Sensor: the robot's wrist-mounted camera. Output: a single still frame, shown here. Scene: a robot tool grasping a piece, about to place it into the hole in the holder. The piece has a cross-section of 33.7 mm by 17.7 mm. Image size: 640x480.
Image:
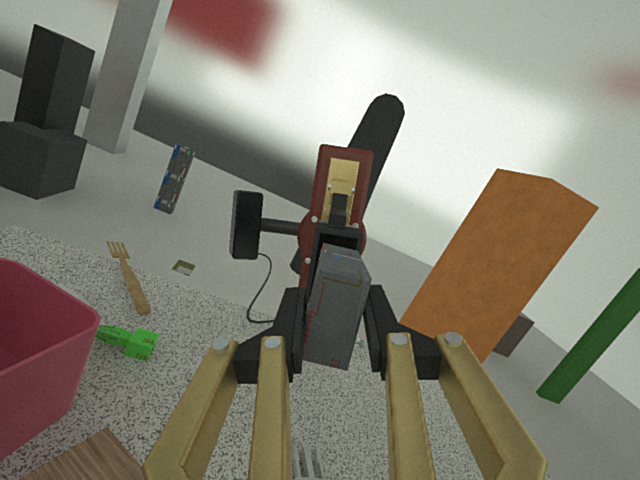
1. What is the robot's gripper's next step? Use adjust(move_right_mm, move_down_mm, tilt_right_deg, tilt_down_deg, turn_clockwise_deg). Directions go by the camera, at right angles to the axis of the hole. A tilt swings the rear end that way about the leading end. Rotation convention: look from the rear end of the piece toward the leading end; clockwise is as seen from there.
adjust(0.2, -3.0, -1, 0, -4)
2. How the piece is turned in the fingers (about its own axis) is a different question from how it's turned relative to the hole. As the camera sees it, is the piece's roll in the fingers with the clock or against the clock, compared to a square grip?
with the clock
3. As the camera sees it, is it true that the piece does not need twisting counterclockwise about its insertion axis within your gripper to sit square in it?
No
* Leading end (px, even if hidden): [332, 278]
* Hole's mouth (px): [333, 269]
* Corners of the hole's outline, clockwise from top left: [319, 232], [358, 238], [346, 304], [309, 298]
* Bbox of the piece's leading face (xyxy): [310, 244, 355, 311]
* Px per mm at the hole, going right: 1.9
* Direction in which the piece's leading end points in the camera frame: [0.03, -0.14, 0.99]
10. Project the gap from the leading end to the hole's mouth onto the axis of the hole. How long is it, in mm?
Can't tell exactly from nearly end-on: roughly 0 to 17 mm. A side view would help.
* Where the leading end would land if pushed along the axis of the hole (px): [332, 274]
